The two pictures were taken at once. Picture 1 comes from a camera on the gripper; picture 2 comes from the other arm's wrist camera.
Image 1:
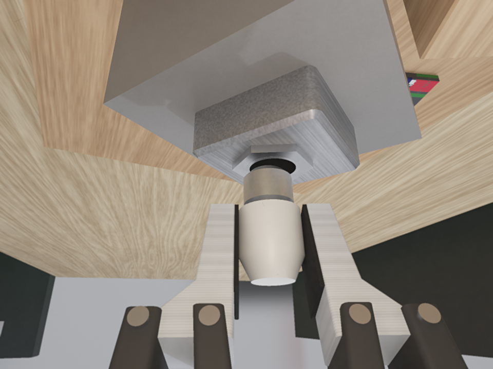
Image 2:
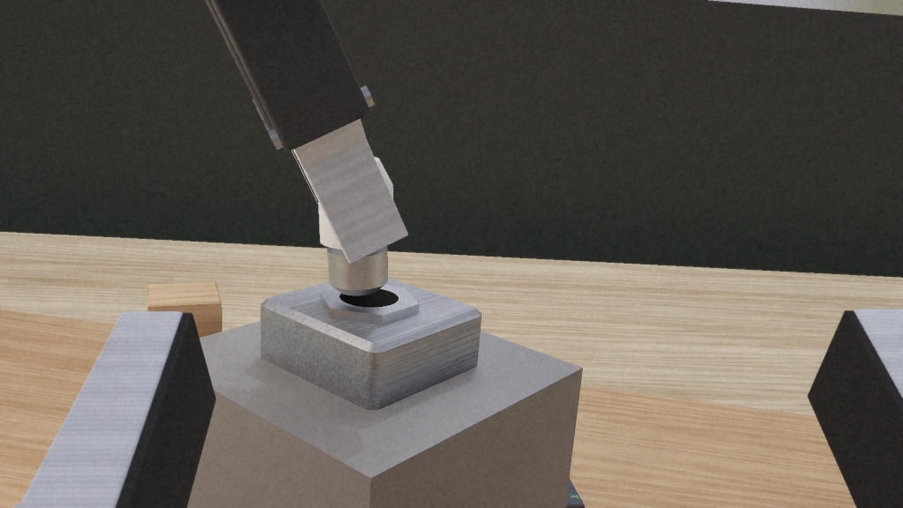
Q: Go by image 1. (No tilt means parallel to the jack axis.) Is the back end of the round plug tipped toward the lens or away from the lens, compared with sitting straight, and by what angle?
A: Toward the lens, 3.7°
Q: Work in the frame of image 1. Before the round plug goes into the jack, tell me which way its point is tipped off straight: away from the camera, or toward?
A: Away
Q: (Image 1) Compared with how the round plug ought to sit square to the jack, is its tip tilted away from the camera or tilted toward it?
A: Away from the camera
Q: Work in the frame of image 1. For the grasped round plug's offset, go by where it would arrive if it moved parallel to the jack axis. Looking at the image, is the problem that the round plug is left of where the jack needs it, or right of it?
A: It's left of it.
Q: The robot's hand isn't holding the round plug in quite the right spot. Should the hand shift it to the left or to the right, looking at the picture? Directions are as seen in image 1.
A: It should shift it to the right.
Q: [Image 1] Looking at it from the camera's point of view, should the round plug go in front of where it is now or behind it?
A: behind
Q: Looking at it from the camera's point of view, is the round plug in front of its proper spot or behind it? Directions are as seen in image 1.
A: front
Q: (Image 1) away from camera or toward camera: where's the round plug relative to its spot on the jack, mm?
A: toward camera, 3.7 mm
